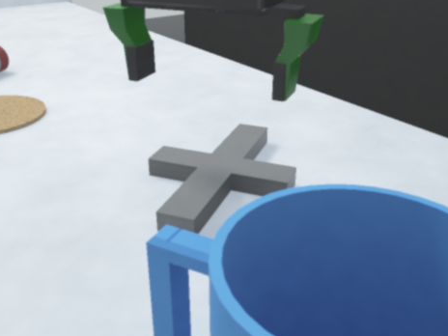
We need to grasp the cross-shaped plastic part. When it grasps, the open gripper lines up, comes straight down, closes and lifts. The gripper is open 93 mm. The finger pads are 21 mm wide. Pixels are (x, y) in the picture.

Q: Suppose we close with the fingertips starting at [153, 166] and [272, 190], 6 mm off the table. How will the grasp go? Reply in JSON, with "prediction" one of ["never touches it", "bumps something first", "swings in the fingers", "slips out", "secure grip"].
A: {"prediction": "bumps something first"}
